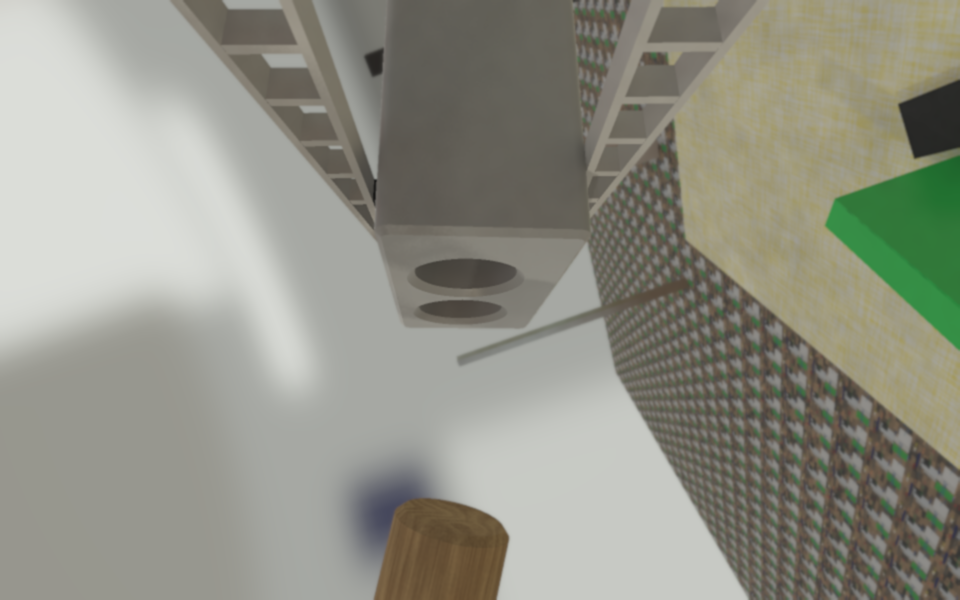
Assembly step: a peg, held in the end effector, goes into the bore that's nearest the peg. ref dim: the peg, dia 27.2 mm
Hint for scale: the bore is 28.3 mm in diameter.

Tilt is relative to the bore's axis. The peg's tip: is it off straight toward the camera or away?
Toward, by 10°.

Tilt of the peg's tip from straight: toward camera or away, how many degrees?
Toward, 10°

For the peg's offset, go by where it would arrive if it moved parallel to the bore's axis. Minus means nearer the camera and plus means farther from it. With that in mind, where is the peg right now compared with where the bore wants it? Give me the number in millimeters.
-5.2 mm

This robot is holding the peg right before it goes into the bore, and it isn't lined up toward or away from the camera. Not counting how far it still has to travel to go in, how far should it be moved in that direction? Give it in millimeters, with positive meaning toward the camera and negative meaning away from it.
-5.2 mm

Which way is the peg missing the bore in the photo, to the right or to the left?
It's missing it to the left.

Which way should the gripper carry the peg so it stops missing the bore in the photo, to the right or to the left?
It should carry it to the right.

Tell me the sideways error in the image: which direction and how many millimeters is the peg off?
Left, 3.0 mm

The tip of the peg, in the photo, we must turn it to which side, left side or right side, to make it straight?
left
